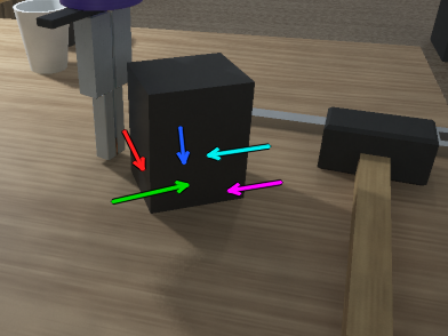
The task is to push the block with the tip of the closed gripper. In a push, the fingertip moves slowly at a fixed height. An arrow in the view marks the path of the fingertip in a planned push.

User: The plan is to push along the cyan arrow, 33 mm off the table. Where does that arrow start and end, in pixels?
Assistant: From [268, 146] to [209, 155]

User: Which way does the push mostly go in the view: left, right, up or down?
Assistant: left

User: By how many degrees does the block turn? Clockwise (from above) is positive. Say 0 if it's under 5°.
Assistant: 35
